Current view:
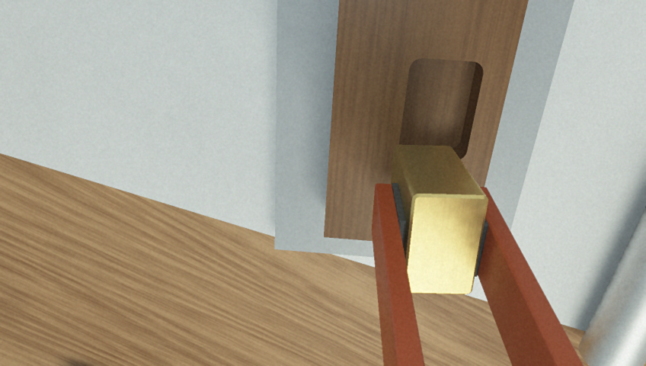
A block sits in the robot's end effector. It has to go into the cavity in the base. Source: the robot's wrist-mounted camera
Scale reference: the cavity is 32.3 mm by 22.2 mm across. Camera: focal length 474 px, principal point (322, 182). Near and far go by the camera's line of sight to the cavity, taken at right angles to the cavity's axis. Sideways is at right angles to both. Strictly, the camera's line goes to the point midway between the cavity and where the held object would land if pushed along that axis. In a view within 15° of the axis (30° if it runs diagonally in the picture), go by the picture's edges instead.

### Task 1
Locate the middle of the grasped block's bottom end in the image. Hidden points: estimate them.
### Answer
(418, 186)
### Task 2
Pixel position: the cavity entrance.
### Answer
(439, 111)
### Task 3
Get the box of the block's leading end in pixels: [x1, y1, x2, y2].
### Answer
[389, 145, 450, 225]
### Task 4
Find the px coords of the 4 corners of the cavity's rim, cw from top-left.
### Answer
(410, 57), (485, 62), (465, 161), (397, 156)
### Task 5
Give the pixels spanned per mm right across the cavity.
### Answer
3.3
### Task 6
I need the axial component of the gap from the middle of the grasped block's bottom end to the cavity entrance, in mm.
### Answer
11 mm
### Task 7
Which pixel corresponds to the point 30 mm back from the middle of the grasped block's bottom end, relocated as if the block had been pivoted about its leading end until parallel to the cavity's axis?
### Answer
(432, 240)
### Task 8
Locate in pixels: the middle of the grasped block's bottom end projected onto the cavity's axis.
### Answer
(445, 123)
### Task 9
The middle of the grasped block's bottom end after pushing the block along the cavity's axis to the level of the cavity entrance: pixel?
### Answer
(414, 171)
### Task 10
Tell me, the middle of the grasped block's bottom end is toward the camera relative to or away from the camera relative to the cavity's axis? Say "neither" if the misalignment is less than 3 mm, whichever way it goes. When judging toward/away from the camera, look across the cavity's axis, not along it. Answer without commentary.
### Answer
away
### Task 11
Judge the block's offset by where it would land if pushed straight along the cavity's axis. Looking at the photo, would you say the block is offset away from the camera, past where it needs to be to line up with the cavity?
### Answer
Yes
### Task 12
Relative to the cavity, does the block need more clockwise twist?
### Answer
Yes.
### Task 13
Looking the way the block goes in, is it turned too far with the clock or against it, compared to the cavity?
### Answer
Against it
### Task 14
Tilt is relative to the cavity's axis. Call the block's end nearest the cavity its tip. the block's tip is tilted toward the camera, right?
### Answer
no
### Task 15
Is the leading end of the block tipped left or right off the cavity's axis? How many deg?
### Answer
left, 4 deg
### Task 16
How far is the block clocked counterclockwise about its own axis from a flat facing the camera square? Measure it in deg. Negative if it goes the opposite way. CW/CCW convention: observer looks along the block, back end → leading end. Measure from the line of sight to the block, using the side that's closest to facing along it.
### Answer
-26
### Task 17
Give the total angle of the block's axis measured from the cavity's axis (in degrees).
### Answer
4 deg
